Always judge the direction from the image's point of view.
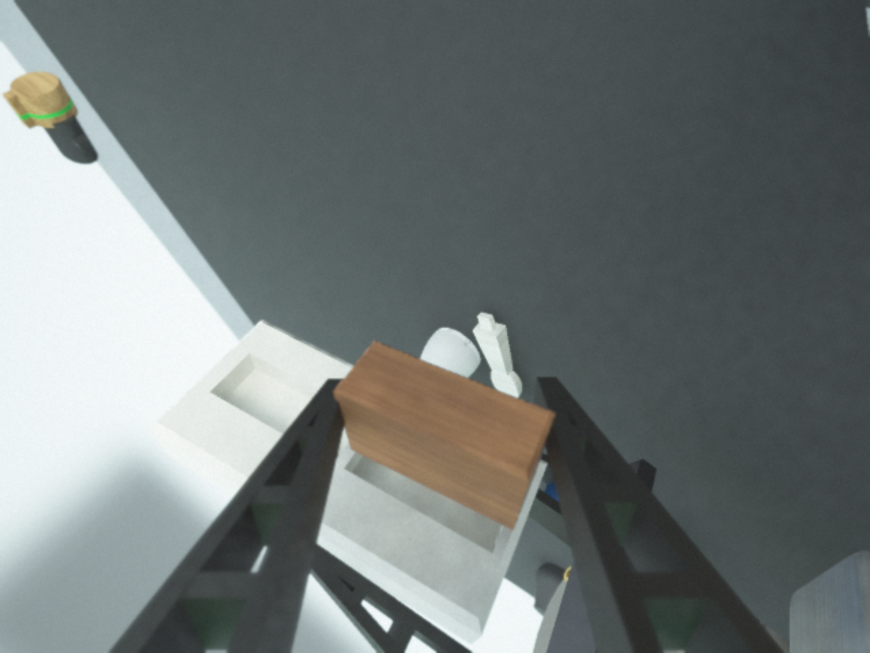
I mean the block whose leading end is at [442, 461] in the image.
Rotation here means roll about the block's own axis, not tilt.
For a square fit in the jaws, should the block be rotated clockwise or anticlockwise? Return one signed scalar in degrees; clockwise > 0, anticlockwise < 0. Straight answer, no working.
-27
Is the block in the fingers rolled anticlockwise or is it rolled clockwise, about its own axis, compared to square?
Clockwise
